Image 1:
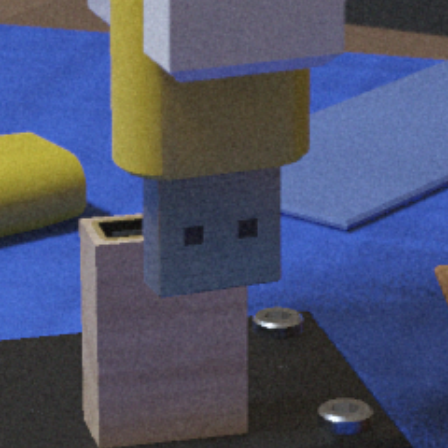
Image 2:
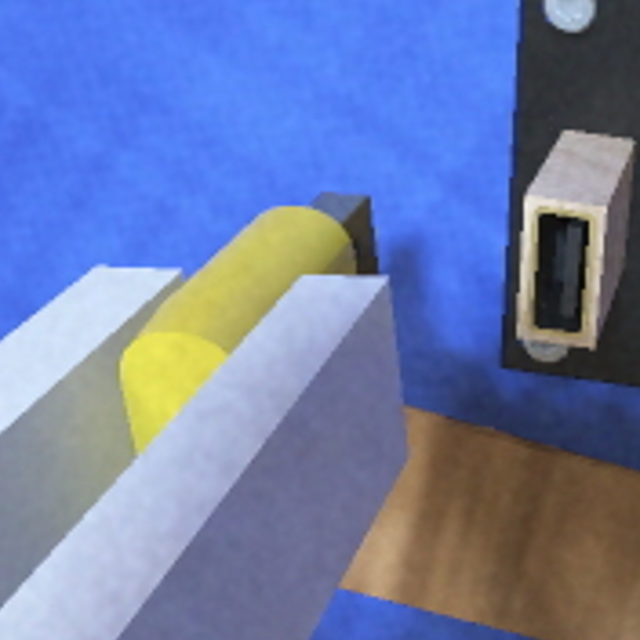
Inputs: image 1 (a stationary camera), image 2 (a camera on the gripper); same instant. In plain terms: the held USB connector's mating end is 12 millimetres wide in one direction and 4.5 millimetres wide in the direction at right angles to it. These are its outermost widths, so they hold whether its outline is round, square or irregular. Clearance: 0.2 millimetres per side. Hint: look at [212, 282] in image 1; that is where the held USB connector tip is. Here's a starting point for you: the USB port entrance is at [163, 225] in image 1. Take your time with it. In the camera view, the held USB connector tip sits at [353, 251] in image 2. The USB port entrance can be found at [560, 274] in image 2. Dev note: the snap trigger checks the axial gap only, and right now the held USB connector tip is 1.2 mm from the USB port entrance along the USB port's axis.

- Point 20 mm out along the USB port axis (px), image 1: [160, 30]
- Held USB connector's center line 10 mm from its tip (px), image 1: [211, 179]
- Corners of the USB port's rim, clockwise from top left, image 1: [96, 222], [217, 212], [229, 228], [106, 239]
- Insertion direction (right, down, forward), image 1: [0.00, 0.94, 0.34]
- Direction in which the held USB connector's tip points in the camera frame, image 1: [0.00, 0.94, 0.34]
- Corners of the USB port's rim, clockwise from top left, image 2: [539, 211], [590, 219], [580, 333], [531, 327]
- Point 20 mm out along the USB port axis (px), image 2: [518, 364]
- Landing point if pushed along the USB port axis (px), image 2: [357, 247]
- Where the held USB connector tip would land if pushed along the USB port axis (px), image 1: [212, 294]
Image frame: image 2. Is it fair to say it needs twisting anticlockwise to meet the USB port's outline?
No
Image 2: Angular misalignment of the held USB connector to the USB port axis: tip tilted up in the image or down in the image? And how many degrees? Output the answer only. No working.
0°
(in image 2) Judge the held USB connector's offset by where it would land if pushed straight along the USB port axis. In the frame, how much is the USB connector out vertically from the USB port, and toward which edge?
3.0 mm, toward the top edge
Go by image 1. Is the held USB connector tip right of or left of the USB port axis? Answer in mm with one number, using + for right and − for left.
4.7
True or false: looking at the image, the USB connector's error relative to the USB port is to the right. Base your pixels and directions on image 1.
True
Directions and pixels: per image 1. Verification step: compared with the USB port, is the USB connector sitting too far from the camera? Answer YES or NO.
NO
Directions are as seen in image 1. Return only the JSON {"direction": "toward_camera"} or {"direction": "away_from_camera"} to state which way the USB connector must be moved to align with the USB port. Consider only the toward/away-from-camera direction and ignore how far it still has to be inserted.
{"direction": "away_from_camera"}
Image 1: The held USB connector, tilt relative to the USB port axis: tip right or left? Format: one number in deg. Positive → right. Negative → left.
0
